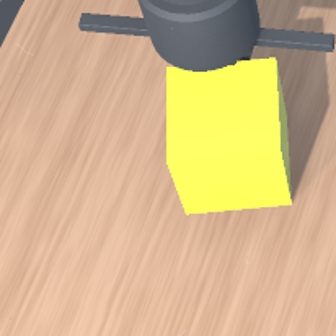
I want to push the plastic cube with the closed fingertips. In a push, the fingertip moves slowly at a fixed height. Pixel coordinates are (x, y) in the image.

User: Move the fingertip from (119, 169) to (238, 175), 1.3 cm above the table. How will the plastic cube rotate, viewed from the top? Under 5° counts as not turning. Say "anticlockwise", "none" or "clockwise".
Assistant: anticlockwise
